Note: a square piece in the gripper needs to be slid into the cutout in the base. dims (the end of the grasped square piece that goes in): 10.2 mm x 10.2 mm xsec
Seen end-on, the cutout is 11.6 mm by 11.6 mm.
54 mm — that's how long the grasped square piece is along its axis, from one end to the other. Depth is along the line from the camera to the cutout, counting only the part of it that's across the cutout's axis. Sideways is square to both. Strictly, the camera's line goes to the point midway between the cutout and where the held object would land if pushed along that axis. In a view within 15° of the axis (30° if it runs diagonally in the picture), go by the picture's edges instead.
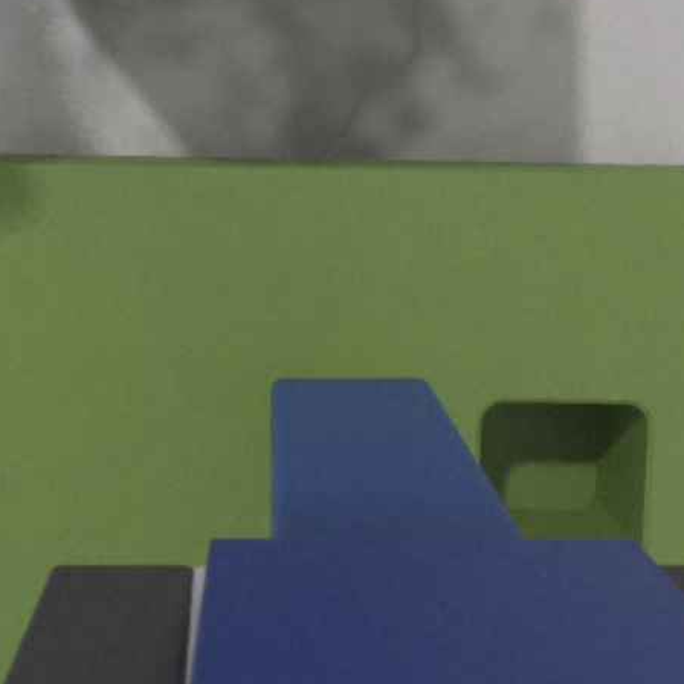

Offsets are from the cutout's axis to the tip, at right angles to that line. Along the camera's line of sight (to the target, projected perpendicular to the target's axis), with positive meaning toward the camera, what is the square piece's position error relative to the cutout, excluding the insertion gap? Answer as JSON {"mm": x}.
{"mm": 11.0}
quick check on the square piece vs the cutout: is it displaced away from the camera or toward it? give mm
toward the camera, 11.0 mm
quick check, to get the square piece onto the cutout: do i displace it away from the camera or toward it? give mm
away from the camera, 11.0 mm
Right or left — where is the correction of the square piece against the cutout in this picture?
Right
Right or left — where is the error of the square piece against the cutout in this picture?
Left
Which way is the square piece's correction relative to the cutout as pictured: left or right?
Right
